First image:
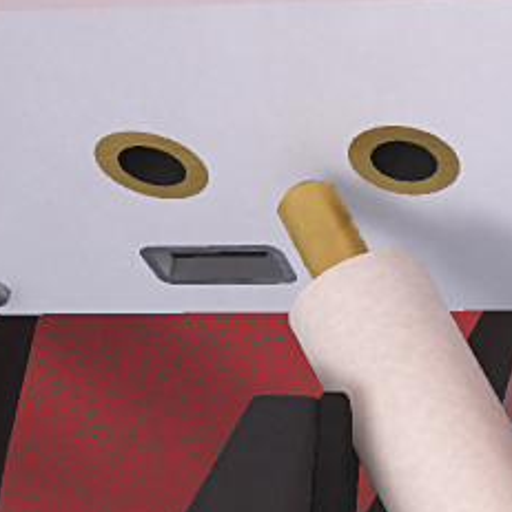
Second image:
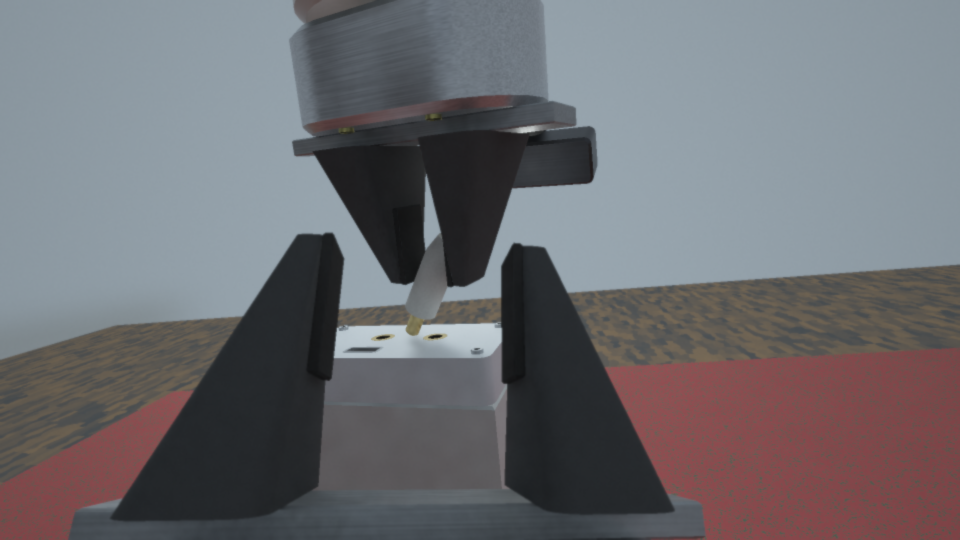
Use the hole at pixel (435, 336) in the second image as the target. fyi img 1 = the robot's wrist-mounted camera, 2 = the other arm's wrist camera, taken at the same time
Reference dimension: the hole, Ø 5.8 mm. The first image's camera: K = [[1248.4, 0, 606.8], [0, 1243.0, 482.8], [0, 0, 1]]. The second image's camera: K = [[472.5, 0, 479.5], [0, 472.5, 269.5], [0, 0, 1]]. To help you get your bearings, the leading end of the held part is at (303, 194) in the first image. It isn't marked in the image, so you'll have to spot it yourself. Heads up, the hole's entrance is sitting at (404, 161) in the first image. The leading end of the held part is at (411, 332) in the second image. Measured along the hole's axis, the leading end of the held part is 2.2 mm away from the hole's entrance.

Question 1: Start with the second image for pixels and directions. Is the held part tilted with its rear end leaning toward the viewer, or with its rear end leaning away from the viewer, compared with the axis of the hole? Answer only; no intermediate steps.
toward

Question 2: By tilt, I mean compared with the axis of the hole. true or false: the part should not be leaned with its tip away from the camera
true

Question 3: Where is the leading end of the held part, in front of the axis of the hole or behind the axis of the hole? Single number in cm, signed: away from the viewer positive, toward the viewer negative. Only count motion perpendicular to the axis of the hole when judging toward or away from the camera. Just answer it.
0.23

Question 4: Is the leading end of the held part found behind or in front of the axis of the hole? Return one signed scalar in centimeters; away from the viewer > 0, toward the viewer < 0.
0.23

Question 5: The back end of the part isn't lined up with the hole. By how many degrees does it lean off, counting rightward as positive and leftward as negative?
+24°

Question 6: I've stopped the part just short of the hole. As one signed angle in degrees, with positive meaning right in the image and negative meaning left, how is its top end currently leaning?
24°

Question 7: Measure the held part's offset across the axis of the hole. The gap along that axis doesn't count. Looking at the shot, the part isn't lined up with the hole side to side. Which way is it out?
Left

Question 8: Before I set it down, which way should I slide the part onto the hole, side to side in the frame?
Right
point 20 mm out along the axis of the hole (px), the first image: (379, 365)
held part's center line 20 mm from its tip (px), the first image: (403, 380)
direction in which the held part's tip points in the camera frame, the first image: [-0.48, -0.84, 0.25]
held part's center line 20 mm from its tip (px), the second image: (428, 290)
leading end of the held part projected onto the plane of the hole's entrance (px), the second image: (412, 338)
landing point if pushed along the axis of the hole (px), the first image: (306, 174)

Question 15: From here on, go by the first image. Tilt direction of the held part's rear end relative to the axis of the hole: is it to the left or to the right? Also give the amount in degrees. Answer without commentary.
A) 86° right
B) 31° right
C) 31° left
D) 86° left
B

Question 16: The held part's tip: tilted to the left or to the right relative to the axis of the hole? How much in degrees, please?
31° left
